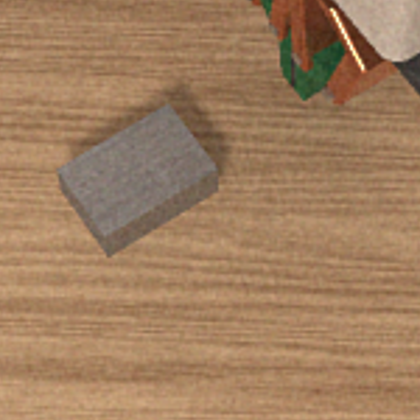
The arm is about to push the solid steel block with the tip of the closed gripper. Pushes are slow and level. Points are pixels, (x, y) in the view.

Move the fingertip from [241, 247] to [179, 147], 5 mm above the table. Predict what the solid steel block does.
It slides, and turns counterclockwise by about 45° (seen from above).
